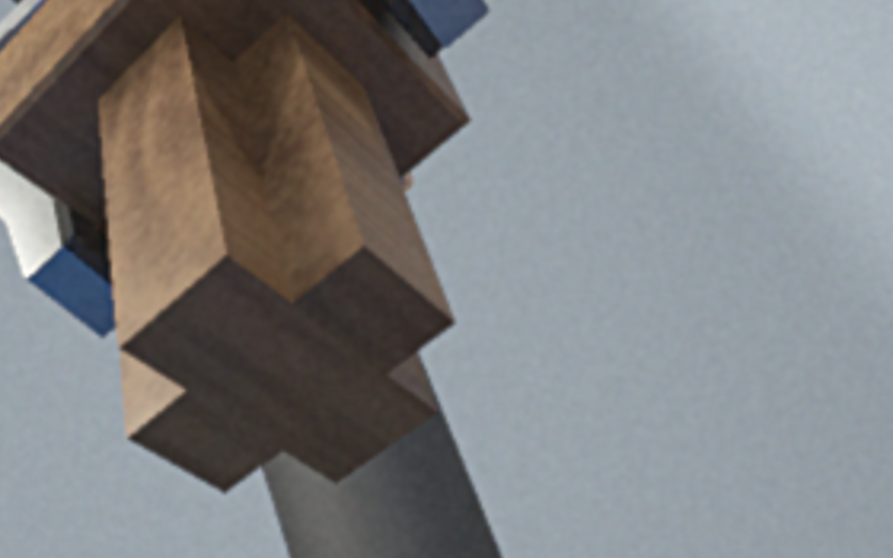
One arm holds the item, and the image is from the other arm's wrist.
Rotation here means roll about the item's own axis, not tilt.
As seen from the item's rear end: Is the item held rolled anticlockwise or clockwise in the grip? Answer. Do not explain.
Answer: clockwise
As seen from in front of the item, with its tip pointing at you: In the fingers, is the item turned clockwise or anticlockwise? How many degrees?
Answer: anticlockwise, 6 deg
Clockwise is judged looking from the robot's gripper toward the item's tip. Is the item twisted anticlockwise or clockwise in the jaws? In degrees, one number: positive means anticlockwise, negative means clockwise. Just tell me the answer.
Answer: -6
